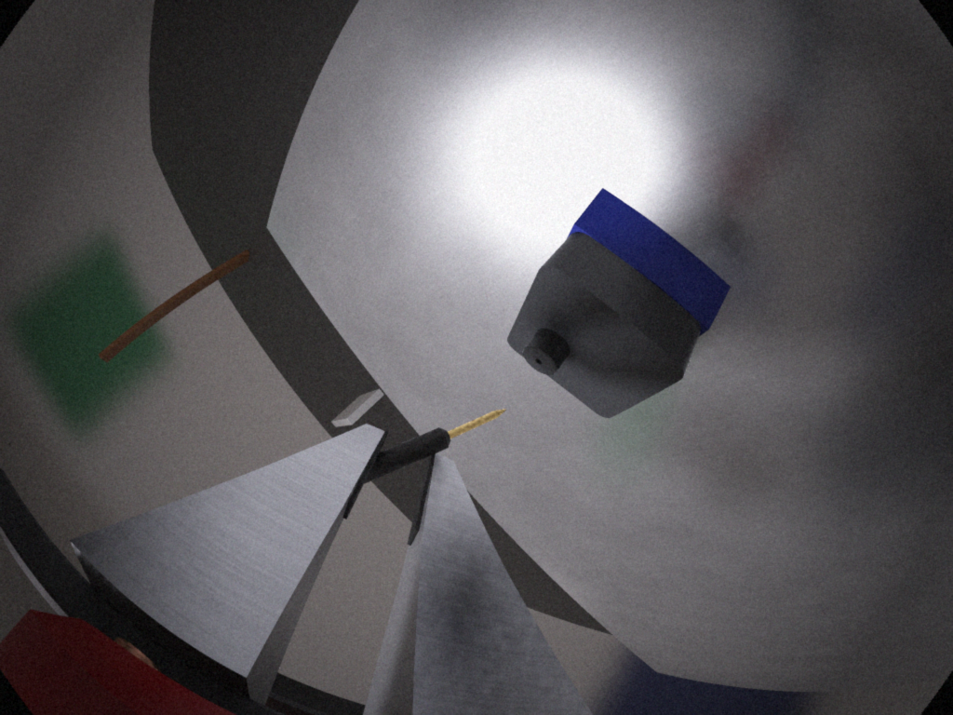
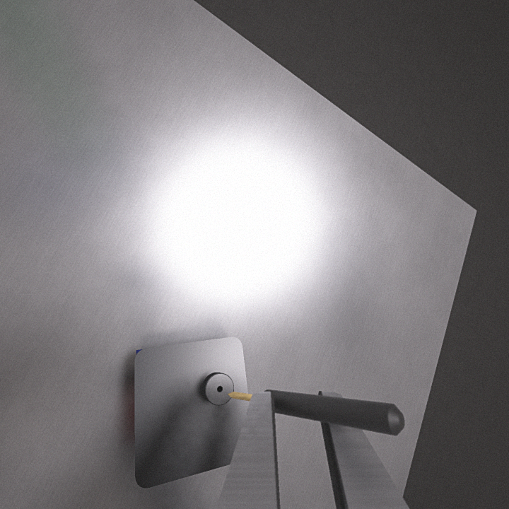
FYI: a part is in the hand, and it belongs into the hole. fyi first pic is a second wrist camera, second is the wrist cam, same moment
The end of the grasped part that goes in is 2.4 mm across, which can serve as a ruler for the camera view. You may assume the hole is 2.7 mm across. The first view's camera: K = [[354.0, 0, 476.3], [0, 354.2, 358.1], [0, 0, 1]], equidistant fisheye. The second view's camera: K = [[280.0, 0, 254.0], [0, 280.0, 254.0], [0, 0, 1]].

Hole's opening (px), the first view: [538, 361]
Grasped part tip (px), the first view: [505, 409]
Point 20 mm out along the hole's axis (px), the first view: [504, 406]
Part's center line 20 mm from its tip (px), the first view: [448, 435]
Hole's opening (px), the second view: [219, 389]
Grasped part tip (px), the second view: [227, 394]
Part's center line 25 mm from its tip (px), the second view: [275, 401]
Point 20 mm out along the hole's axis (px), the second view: [229, 393]
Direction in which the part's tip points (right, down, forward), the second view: [-0.69, 0.24, 0.68]
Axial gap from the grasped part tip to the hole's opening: 20.3 mm
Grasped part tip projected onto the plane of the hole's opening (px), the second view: [218, 389]
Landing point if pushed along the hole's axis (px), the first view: [541, 363]
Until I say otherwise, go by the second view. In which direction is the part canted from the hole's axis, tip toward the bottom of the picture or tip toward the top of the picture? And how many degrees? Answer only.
1 deg up
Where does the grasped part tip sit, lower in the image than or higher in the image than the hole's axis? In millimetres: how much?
0.1 mm lower
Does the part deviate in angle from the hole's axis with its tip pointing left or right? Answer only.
Left
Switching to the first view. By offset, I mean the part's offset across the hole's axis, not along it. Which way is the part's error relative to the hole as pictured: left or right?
Right
